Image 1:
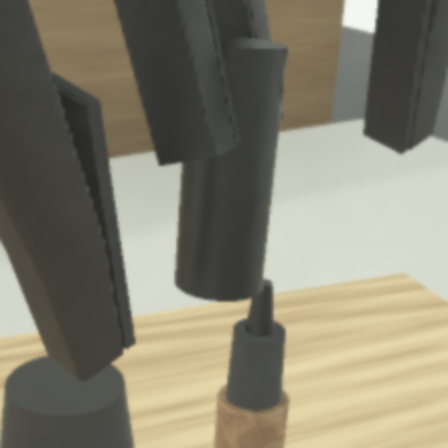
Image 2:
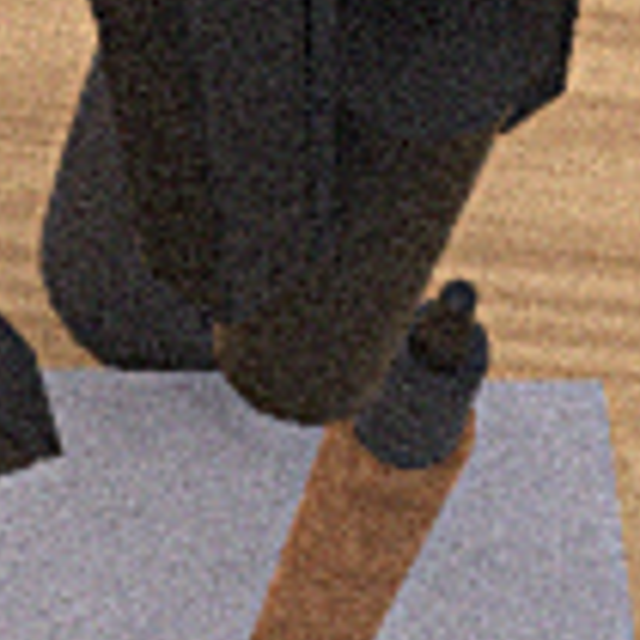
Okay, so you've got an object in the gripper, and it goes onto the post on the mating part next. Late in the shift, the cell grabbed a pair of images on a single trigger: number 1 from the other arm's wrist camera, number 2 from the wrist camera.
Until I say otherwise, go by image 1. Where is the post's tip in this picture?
(263, 282)

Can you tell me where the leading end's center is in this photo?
(218, 286)

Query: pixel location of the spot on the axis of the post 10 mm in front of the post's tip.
(268, 233)

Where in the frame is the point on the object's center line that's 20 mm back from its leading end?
(228, 170)

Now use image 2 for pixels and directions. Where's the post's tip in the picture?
(460, 294)

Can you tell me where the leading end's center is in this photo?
(300, 350)

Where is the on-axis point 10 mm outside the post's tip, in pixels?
(485, 237)

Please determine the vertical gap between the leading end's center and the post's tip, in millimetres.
6.5

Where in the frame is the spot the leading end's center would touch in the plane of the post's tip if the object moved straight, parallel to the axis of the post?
(289, 385)

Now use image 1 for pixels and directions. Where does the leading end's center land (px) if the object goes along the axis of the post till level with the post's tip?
(216, 319)

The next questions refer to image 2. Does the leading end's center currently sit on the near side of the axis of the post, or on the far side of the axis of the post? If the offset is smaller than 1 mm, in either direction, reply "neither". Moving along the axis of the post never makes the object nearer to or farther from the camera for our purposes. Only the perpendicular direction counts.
Near side

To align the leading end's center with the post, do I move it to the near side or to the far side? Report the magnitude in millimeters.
15.0 mm to the far side

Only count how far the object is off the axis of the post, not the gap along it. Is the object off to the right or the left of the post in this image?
The left

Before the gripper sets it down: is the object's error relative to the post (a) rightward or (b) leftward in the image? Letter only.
b

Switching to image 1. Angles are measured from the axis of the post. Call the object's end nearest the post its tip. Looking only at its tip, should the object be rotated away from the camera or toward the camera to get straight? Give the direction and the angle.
Away from the camera, 5°

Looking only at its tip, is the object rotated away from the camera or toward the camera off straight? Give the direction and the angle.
Toward the camera, 5°
